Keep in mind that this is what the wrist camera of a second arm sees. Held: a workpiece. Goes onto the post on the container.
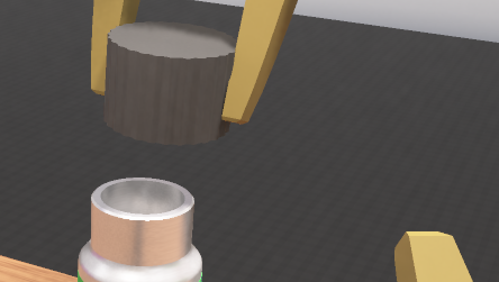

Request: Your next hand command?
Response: Shift the workpiece 5.7 mm left and 5.5 mm to the near side. Then push it straight on.
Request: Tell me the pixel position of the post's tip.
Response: (142, 196)
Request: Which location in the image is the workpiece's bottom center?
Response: (166, 121)
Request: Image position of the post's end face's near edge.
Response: (141, 217)
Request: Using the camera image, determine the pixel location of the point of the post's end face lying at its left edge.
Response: (93, 194)
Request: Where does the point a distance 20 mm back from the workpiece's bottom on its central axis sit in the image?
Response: (172, 49)
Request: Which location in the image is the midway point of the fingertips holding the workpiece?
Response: (166, 108)
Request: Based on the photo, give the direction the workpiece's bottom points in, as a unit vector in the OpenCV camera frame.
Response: [-0.07, 0.87, 0.49]
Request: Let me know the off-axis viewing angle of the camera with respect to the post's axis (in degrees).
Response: 66 degrees
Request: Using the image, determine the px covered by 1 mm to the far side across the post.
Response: 1.4
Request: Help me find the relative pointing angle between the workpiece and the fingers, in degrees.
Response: 22 degrees
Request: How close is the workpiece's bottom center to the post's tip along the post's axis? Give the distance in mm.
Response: 20.6 mm
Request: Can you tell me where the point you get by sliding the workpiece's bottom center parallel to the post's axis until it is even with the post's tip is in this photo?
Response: (163, 189)
